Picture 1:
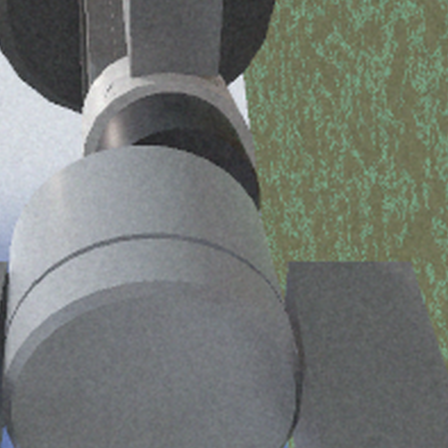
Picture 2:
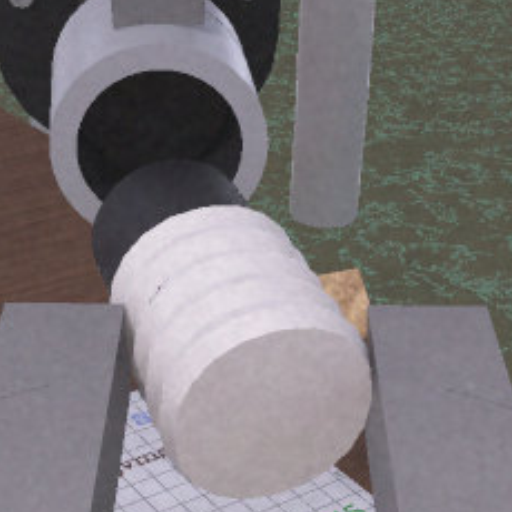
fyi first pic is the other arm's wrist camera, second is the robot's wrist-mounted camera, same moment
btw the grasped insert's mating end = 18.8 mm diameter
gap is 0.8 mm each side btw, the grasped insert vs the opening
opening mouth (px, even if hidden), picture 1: (138, 259)
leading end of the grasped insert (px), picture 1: (179, 206)
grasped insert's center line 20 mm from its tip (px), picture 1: (166, 155)
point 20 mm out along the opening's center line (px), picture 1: (129, 166)
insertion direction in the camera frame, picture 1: [0.06, 0.61, -0.79]
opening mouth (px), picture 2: (160, 149)
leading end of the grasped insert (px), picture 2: (168, 228)
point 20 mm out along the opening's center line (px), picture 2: (171, 231)
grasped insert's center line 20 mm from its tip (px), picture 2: (220, 321)
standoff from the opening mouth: 10.5 mm
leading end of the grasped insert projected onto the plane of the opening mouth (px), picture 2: (162, 186)
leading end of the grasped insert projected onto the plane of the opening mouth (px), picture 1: (187, 258)
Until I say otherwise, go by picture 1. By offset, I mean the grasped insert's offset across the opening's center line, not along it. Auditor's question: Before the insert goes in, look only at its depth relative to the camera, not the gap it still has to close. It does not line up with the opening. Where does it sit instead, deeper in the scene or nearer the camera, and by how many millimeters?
Deeper in the scene, 0.7 mm
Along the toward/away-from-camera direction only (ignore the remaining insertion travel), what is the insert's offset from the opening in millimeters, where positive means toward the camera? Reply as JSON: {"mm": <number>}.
{"mm": -0.7}
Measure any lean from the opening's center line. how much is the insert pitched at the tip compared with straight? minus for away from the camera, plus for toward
+12°
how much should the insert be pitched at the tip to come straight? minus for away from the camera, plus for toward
-12°
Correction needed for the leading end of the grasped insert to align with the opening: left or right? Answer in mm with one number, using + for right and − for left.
-5.1
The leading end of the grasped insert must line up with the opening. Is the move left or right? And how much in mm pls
5.1 mm left
